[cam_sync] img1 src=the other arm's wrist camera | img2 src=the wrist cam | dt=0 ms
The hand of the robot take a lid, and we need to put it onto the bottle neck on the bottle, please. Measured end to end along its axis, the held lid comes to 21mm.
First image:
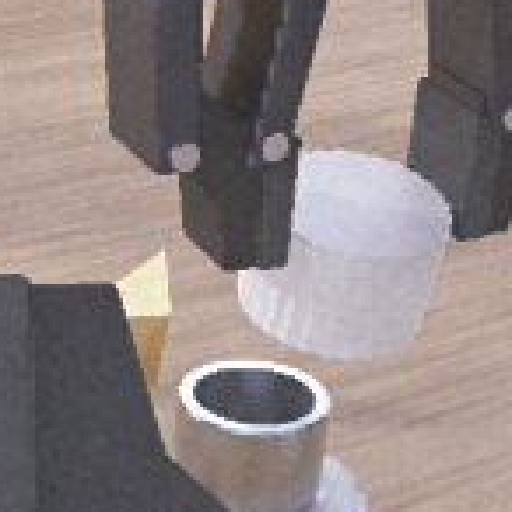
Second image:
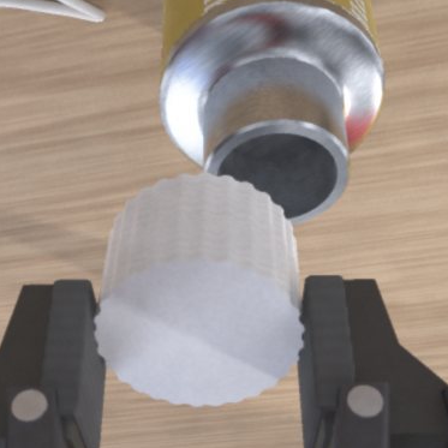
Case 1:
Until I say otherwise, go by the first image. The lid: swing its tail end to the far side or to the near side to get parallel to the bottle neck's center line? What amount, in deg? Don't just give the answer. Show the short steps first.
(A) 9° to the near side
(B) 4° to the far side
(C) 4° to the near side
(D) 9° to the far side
If it were straight, the lid would be seen about 65° from end-on
It's seen about 56° from end-on
Its tail end leans 65 - 56 = 9° to the near side, so its leading end points to the far side
Final answer: D
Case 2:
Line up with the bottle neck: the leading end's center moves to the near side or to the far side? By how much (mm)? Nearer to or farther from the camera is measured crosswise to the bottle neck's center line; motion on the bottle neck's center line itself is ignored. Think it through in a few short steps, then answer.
The first image: leading end at (328, 302), bottle neck at (254, 395)
The second image: leading end at (202, 252), bottle neck at (276, 179)
Let g be the gap along the axis, d the offset away from the first image's camera, and s the offset to the right in the first image
s ≈ 10.9 mm
In the first image it looks 17.3 mm out along the axis: 0.88 g + 0.48 d - 0.01 s = 17.3
In the second image it looks -13.5 mm across the axis (right is positive): -0.6 d - 0.8 s = -13.5
Solving: g = 15.4 mm, d = 8.0 mm
Final answer: 8.0 mm to the near side
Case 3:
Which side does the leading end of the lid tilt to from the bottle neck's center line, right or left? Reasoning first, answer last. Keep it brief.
Leading end at (328, 302)
20 mm back along its center line: (355, 205)
If it were straight, that would be at (342, 195)
The difference has a component of 14.4 px right
At about 6.1 px/mm, that's 14.4 / 6.1 = 2.4 mm
Its tail end leans asin(2.4 / 20) = 7° that way, so its leading end points left
Final answer: left
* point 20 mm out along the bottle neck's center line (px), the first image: (264, 291)
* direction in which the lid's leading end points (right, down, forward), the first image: [-0.09, 0.75, 0.66]
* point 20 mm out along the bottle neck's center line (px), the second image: (283, 267)
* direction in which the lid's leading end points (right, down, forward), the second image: [0.02, -0.73, 0.69]
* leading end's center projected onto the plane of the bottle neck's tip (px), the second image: (202, 186)
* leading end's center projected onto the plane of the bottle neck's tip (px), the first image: (319, 380)
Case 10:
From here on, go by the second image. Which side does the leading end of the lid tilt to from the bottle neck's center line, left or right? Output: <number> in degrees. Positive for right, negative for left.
1
